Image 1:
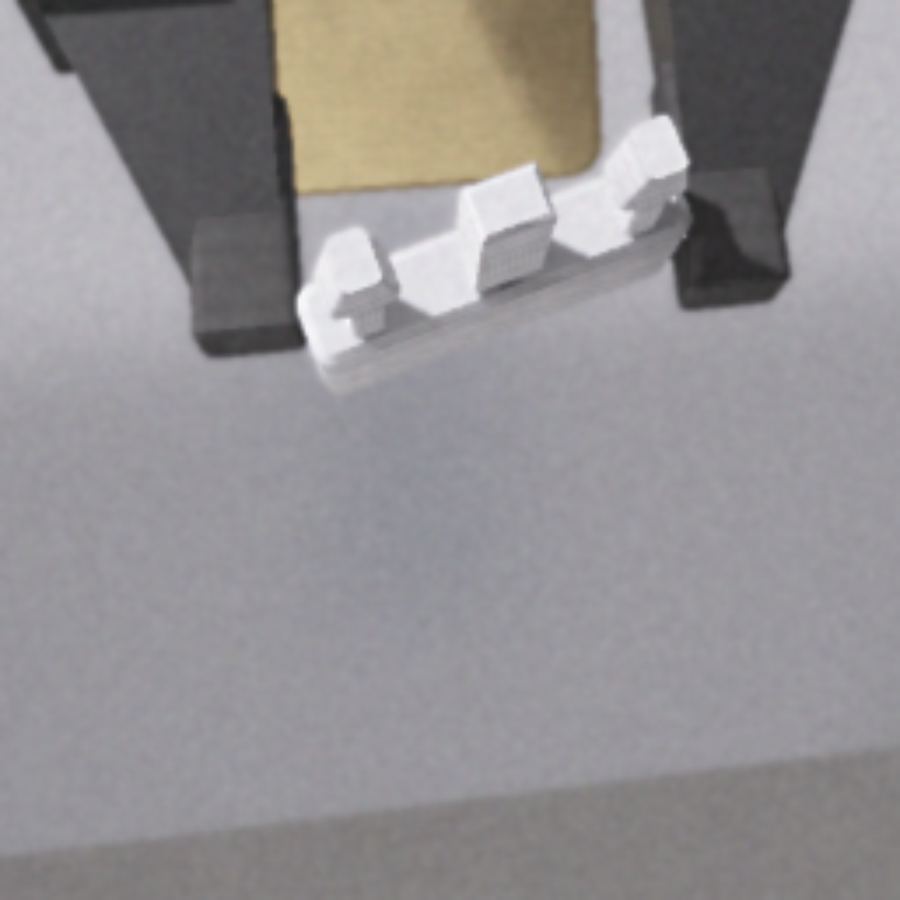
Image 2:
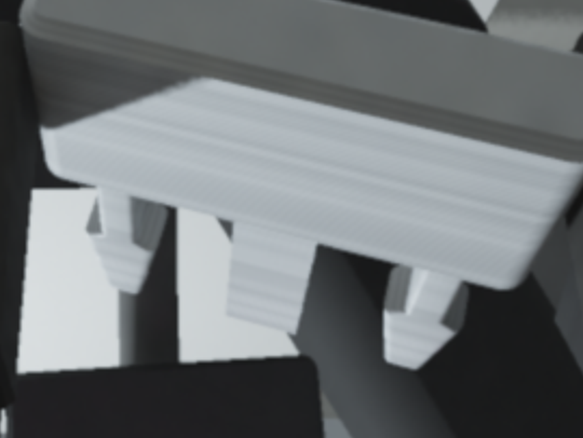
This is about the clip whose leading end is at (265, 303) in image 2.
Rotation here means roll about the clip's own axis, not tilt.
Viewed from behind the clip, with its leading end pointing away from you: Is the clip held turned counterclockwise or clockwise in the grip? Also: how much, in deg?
Clockwise, 15.2°
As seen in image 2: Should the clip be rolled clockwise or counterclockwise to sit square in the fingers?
Counterclockwise
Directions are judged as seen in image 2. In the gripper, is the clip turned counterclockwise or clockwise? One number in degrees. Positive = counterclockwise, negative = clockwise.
-15.2
